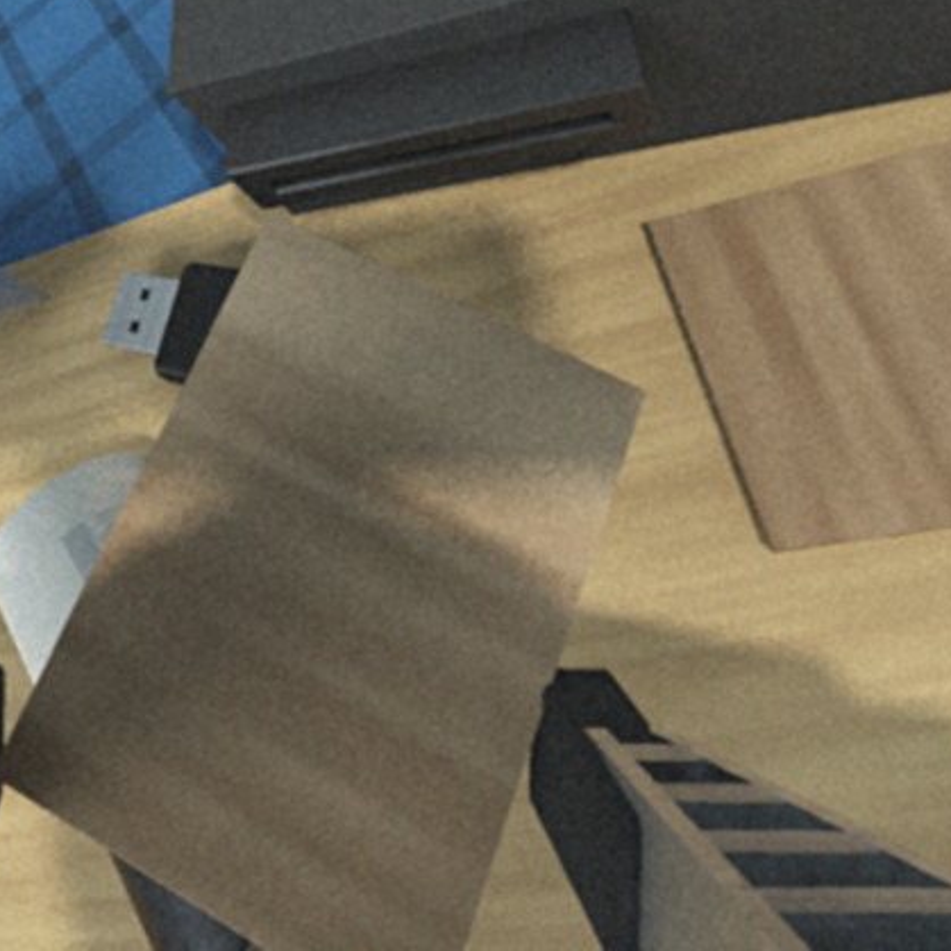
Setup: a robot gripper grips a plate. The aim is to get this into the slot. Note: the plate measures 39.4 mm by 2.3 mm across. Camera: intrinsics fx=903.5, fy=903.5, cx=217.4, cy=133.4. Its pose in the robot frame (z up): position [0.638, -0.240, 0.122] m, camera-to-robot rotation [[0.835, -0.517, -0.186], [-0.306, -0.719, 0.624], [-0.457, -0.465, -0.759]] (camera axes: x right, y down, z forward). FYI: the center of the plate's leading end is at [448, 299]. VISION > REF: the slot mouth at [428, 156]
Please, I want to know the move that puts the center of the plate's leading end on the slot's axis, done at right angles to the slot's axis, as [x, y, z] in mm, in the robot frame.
[-1.9, 0.8, -6.7]
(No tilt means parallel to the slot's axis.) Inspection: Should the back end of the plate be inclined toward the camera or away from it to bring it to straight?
The back end should be inclined 4° toward the camera.
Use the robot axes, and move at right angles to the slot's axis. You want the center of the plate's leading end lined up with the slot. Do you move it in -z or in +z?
-z
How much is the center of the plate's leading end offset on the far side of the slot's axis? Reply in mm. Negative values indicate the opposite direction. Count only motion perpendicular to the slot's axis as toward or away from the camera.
-7
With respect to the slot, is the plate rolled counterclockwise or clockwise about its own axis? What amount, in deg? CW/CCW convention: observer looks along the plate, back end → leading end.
29° clockwise
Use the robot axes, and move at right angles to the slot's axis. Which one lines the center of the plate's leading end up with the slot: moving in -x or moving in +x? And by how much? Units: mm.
2 mm -x
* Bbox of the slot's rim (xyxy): [269, 113, 611, 192]
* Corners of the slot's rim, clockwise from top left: [269, 183], [608, 113], [611, 125], [278, 192]
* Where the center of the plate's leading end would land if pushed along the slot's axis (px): [430, 125]
